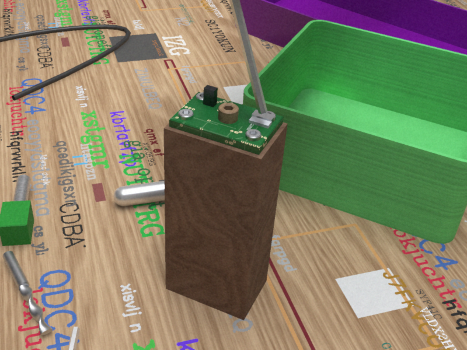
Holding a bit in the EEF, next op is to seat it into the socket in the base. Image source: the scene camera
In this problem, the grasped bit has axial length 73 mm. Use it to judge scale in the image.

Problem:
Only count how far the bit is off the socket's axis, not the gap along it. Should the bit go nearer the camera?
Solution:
No
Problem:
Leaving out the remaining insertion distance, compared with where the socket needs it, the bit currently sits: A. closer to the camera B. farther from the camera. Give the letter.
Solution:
A
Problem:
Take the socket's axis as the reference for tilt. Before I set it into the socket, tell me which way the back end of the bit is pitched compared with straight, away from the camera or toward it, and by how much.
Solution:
Away from the camera by 7°
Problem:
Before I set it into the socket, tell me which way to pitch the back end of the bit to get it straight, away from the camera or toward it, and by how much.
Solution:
Toward the camera by 7°
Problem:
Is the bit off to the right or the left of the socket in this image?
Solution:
The right
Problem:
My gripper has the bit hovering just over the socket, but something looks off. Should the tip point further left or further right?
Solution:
Further left.
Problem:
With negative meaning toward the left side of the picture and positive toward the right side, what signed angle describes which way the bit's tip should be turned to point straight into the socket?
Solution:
-18°
